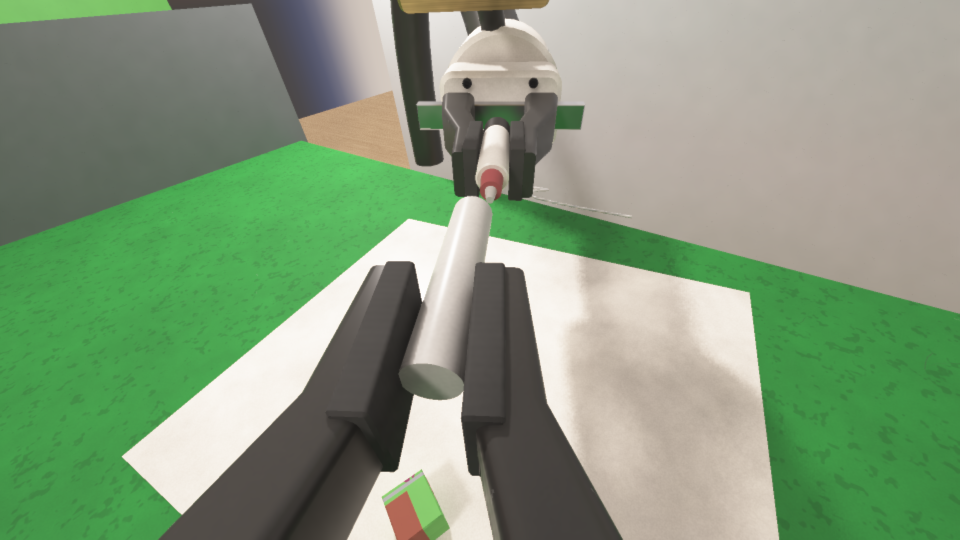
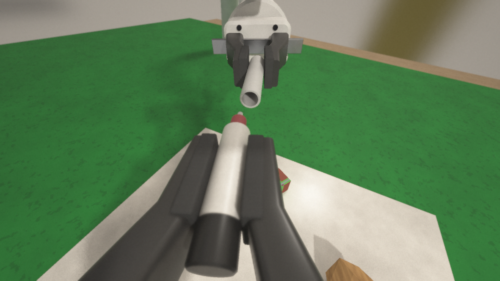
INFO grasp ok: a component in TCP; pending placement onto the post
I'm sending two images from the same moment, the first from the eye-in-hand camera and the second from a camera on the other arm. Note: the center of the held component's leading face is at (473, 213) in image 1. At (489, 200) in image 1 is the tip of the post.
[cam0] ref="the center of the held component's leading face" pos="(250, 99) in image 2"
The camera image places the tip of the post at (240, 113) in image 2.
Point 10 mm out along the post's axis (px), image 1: (488, 217)
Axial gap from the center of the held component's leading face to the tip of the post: 0.0111 m
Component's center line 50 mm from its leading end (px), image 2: (256, 65)
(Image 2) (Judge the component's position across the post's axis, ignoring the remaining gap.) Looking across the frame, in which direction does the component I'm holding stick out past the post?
To the right.
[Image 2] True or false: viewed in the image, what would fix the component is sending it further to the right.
False
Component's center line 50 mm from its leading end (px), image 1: (436, 360)
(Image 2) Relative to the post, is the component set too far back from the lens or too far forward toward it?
Too far forward toward the lens, 2.6 mm.
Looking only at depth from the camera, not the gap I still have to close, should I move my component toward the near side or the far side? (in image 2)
Toward the far side.
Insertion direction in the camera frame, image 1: [0.07, -0.66, 0.75]
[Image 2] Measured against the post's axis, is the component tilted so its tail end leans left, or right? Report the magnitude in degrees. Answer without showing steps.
Right, 2.0°
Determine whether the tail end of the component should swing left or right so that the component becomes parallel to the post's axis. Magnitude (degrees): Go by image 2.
Left, 2.0°
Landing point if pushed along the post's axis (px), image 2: (248, 110)
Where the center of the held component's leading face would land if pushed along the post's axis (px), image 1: (476, 194)
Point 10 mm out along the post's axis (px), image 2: (242, 103)
